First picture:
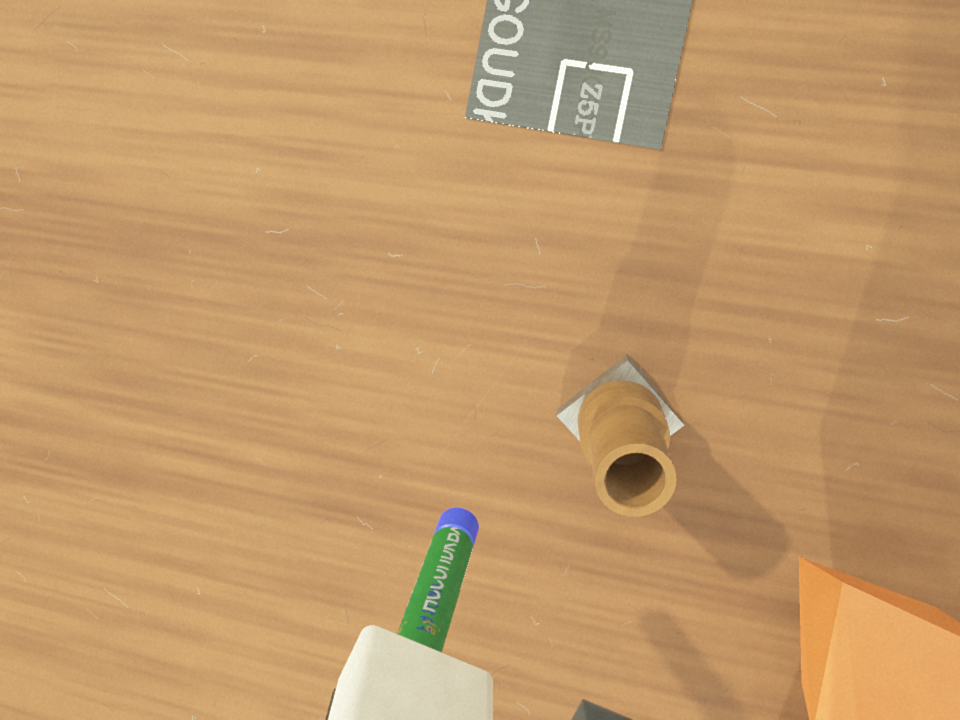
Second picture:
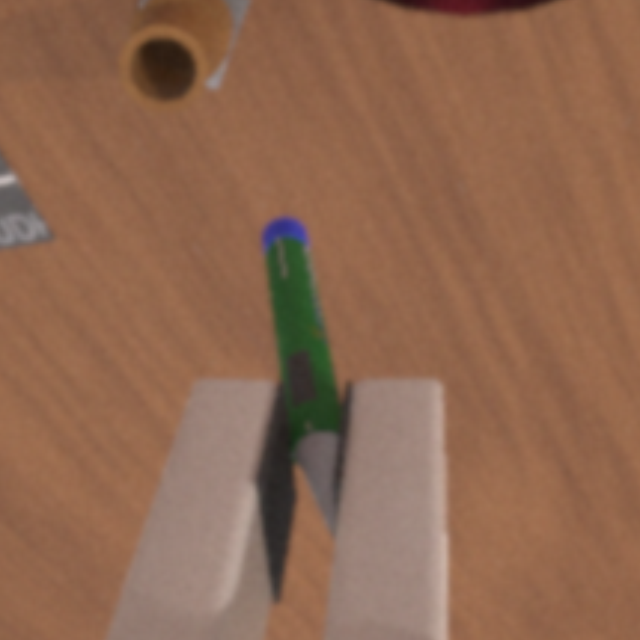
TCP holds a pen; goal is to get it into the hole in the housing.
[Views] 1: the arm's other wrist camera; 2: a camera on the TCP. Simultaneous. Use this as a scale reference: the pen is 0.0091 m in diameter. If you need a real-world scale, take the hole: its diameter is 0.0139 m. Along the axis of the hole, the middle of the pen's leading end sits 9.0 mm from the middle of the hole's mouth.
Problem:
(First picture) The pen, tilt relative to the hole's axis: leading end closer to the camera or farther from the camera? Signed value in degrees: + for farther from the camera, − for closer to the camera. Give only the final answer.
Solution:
-3

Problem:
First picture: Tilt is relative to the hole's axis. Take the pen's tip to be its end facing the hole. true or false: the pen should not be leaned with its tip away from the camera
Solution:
false

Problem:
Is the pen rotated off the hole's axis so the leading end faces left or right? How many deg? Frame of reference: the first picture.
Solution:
8° right

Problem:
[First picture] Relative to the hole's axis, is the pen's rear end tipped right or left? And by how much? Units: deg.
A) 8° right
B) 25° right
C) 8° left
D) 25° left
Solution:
C

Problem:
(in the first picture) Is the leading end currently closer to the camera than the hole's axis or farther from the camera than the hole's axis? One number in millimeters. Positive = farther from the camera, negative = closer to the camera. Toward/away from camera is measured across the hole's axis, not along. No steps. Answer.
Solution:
4

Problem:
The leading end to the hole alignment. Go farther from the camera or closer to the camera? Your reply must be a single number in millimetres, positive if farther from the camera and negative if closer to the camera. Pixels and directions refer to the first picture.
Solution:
-4
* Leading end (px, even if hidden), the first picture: (459, 522)
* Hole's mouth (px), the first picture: (635, 480)
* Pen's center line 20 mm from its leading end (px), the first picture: (442, 575)
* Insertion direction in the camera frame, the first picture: [0.04, -0.33, 0.94]
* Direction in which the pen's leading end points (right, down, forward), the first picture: [0.17, -0.39, 0.90]
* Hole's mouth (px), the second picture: (162, 69)
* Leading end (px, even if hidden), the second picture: (284, 234)
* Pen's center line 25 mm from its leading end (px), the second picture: (294, 299)
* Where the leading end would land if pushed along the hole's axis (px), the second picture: (285, 216)
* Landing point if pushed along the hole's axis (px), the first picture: (461, 503)

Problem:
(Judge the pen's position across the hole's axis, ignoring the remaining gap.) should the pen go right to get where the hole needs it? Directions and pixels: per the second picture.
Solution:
no

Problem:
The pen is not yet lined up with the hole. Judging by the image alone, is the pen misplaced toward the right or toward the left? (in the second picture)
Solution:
Toward the right

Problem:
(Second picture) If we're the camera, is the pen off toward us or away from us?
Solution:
away from us

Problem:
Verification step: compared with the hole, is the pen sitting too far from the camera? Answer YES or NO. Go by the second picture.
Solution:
YES
